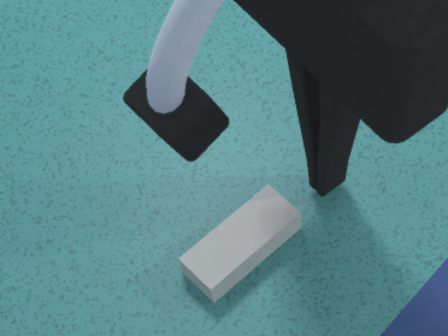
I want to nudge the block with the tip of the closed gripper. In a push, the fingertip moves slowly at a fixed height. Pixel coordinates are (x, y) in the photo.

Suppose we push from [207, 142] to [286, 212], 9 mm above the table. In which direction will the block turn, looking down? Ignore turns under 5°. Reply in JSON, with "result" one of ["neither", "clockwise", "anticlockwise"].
{"result": "clockwise"}
